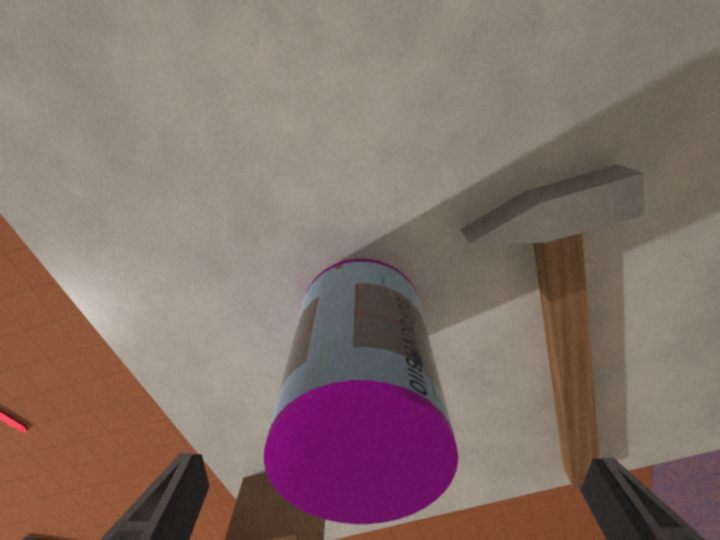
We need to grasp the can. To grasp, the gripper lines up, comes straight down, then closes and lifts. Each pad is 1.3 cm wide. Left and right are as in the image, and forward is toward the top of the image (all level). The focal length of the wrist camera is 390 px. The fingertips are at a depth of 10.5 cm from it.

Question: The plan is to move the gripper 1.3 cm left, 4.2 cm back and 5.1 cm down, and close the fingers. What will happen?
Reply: It's held firmly, and lifts cleanly.

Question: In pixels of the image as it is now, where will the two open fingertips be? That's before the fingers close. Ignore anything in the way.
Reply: (235, 430) and (470, 432)

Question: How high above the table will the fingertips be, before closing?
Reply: 9.0 cm

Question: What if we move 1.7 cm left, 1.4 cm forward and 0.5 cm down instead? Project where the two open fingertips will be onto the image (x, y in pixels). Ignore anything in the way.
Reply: (142, 416) and (524, 420)

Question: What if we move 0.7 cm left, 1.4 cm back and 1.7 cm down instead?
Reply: (210, 453) and (524, 456)
